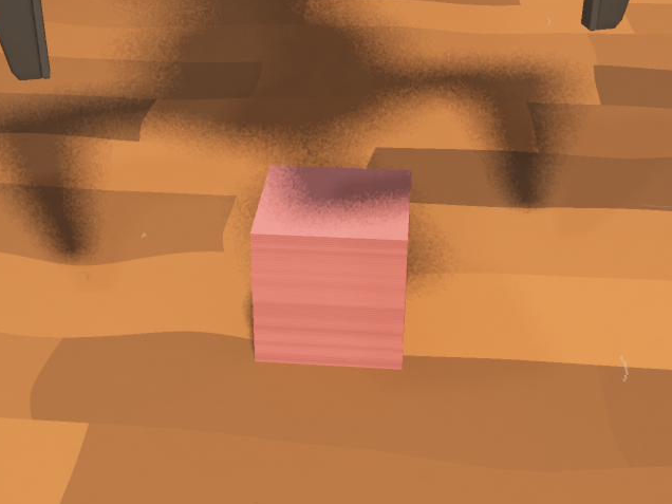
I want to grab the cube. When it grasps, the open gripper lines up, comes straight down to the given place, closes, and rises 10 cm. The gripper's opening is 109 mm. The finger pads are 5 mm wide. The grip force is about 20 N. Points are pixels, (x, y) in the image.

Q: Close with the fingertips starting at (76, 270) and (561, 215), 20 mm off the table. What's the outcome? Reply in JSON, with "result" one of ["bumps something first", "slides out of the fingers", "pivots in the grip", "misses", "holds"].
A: {"result": "holds"}
